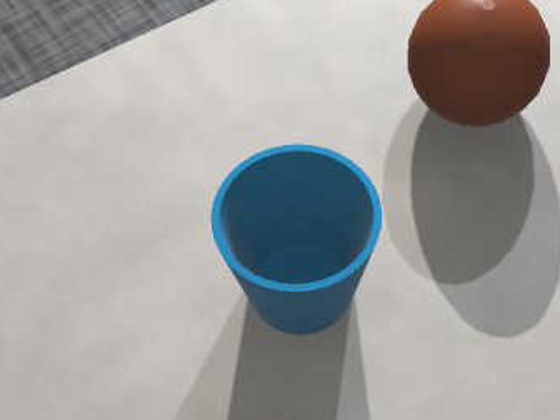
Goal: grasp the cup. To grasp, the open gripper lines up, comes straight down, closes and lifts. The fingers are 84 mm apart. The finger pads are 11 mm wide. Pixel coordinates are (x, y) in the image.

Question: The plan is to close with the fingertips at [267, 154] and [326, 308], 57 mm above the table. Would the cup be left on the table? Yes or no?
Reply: No
